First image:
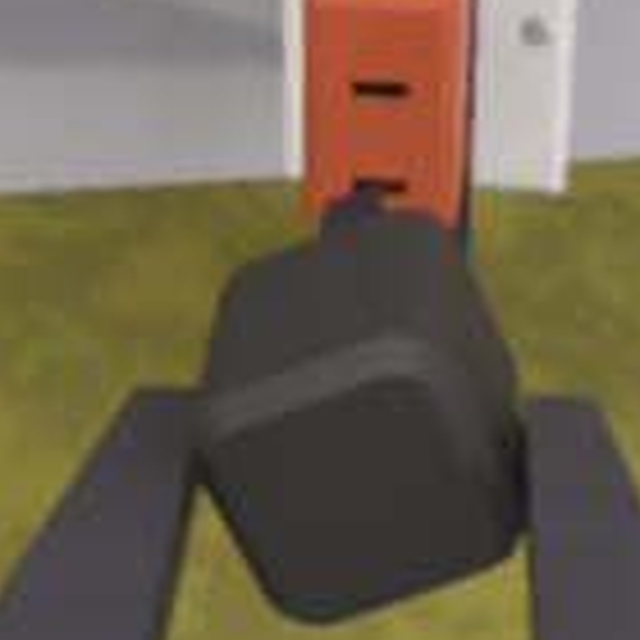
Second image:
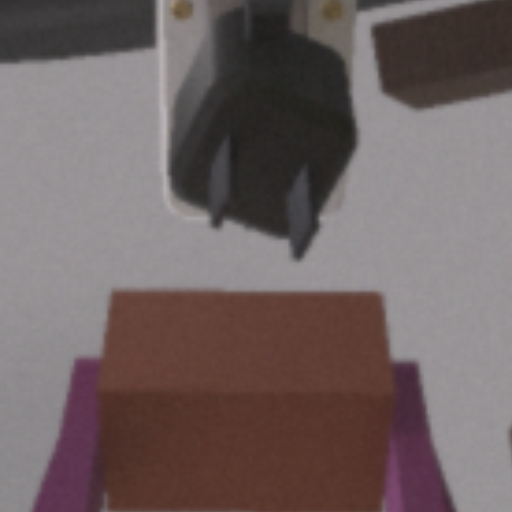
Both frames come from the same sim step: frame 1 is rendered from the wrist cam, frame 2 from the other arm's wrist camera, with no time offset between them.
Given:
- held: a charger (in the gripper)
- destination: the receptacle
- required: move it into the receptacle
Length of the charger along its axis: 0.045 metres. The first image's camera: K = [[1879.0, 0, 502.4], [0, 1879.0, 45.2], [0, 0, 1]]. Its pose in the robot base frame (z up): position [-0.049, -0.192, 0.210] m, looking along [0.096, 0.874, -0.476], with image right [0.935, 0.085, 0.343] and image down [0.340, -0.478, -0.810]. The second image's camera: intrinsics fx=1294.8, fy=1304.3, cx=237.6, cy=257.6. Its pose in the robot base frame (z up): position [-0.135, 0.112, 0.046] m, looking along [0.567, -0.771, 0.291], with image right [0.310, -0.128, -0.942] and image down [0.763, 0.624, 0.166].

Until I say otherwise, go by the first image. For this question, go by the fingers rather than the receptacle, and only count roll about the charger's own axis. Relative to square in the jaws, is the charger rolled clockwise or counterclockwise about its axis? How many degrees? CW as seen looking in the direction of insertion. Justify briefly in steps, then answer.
Across its leading end, its midline runs from (351, 256) to (406, 235)
Square in the fingers, that would run from (348, 245) to (408, 247)
So it's rolled about 24° counterclockwise
So: 24 degrees counterclockwise

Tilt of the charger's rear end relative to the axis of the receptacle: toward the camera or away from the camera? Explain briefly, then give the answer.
If it were straight, the charger would be seen about 29° from end-on
It's seen about 28° from end-on
Its rear end leans 29 - 28 = 1° toward the camera, so its leading end points away from the camera
So: Toward

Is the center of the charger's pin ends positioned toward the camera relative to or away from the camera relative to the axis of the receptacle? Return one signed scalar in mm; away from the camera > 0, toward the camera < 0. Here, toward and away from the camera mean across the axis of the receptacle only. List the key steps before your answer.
The first image: leading end at (378, 246), receptacle at (380, 138)
The second image: leading end at (264, 228), receptacle at (271, 344)
Let g be the gap along the axis, d the offset away from the first image's camera, and s the offset to the right in the first image
s ≈ 2.5 mm
In the first image it looks 11.0 mm out along the axis: 0.43 g + 0.9 d - 0.01 s = 11.0
In the second image it looks 16.1 mm out along the axis: 0.65 g + 0.12 d - 0.75 s = 16.1
Solving: g = 27.8 mm, d = -1.1 mm
So: -1.1

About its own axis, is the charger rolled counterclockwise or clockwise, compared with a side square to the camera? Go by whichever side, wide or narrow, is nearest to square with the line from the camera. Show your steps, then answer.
Across its leading end, its midline runs from (351, 256) to (406, 235)
Square to the camera, that would run from (348, 243) to (408, 248)
So it's rolled about 28° counterclockwise
So: Counterclockwise

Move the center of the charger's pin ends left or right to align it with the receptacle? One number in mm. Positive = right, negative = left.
-2.5

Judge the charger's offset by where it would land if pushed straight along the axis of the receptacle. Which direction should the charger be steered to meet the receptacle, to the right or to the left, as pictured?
It should be steered to the left.

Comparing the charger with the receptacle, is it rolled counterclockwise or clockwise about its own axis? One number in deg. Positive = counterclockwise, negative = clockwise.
24

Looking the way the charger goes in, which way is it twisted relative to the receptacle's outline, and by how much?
Counterclockwise, 24°

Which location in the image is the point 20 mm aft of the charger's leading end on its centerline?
(369, 343)

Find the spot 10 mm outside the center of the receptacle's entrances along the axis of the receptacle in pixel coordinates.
(371, 175)

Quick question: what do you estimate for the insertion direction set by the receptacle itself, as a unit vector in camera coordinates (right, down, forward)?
[0.04, -0.38, 0.93]

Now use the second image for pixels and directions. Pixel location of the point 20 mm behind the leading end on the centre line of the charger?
(262, 158)

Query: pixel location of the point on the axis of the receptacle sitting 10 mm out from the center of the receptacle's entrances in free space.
(270, 293)

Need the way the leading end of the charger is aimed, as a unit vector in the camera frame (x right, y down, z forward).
[0.00, 0.55, -0.84]

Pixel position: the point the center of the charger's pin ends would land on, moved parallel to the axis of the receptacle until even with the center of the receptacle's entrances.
(265, 361)

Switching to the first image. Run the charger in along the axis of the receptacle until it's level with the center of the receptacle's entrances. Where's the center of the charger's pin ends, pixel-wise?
(402, 135)

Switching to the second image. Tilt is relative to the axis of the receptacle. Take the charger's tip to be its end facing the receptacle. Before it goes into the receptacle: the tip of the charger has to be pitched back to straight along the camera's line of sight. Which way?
Away from the lens
